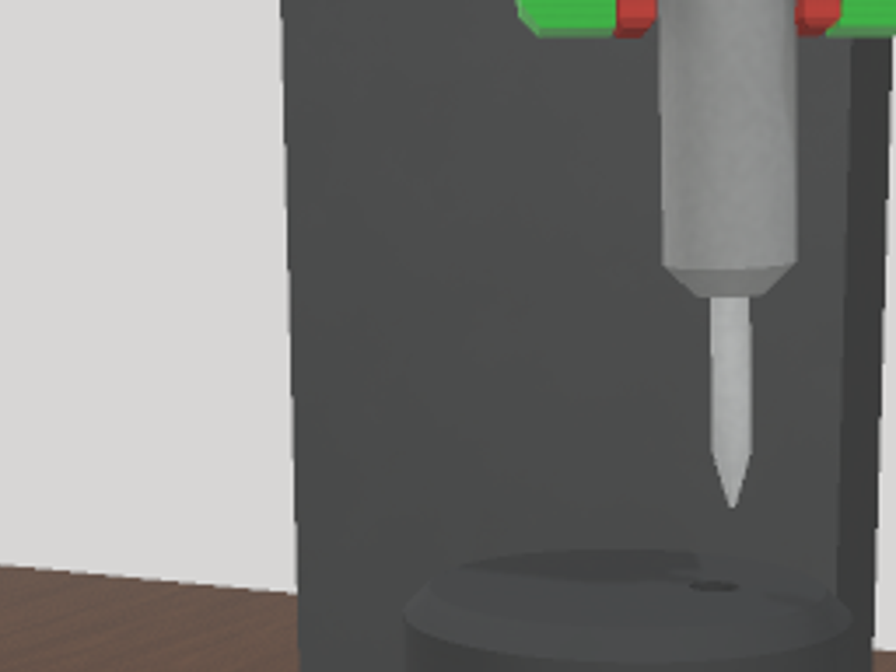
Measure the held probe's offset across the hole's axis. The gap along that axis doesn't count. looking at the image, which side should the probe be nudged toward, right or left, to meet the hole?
left
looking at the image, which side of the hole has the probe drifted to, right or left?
right
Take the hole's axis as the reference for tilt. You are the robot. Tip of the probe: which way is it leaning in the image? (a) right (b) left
a
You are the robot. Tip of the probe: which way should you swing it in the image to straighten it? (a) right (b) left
b
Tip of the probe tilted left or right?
Right
